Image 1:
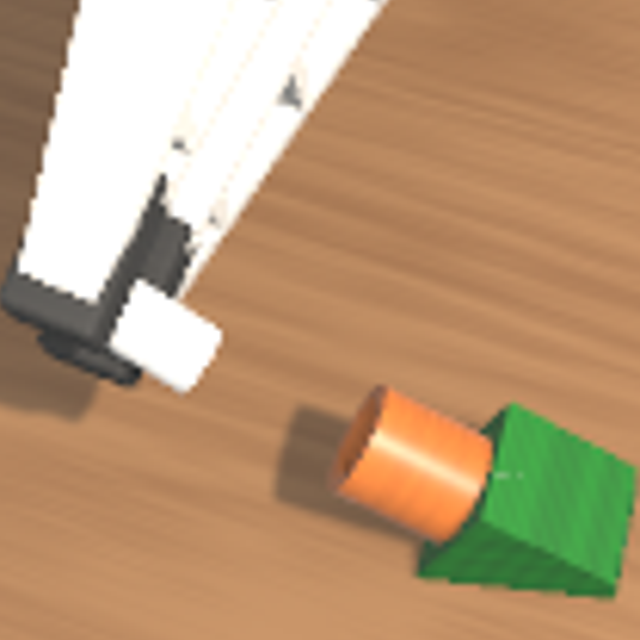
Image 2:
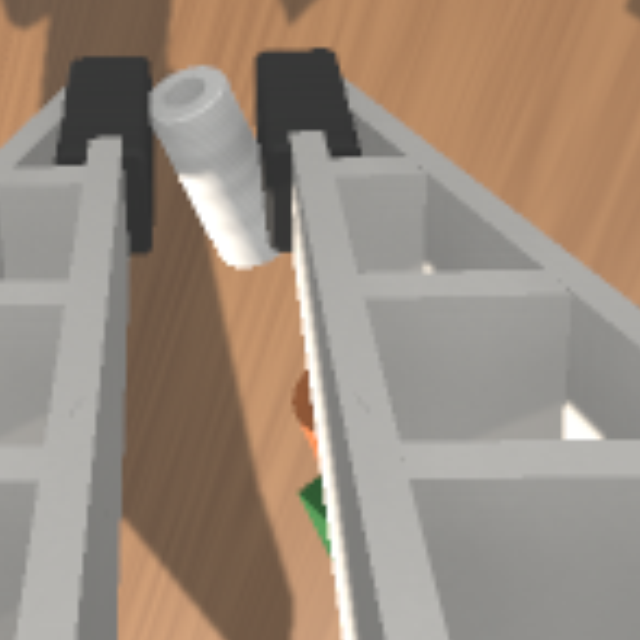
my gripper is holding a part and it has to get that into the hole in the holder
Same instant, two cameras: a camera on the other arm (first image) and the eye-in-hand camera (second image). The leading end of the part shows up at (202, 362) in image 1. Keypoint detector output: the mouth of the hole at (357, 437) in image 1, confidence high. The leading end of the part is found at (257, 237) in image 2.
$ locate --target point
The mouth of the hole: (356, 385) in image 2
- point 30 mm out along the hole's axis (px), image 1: (103, 310)
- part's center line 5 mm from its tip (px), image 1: (160, 336)
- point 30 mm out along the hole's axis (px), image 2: (239, 135)
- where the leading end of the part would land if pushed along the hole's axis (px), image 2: (329, 389)
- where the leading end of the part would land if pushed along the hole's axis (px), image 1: (361, 442)
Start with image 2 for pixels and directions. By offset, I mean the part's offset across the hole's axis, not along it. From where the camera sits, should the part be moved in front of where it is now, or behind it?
in front
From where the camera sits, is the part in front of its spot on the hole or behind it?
behind
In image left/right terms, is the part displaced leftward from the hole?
Yes
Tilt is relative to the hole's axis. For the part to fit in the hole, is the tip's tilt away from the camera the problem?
Yes
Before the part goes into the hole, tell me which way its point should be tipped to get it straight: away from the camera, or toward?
Toward
